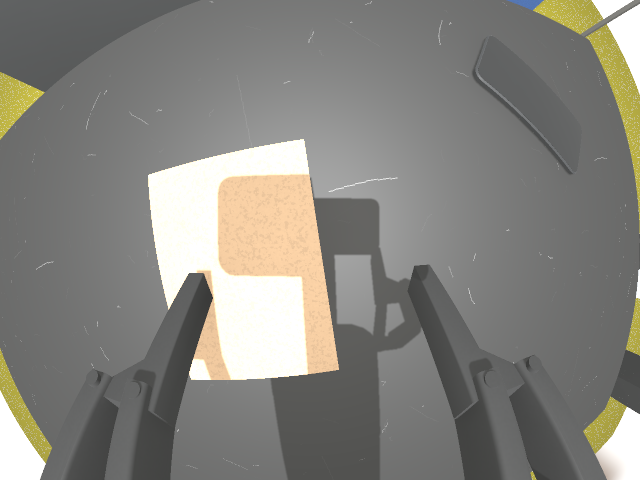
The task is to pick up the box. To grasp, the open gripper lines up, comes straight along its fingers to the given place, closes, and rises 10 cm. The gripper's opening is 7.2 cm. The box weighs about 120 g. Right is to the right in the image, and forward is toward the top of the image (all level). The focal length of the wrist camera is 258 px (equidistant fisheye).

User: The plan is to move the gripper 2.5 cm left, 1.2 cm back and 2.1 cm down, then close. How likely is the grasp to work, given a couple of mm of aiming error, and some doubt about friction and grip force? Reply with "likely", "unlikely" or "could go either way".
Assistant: likely

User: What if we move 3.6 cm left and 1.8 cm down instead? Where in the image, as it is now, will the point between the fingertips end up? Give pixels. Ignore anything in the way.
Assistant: [223, 273]

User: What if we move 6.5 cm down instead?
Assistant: [310, 259]

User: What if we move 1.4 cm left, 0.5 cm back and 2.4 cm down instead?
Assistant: [277, 283]

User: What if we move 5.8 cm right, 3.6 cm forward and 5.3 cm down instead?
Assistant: [412, 197]

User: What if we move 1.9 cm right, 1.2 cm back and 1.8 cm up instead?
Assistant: [374, 338]

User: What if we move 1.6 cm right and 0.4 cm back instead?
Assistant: [354, 296]

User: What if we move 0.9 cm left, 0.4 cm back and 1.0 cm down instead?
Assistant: [284, 288]
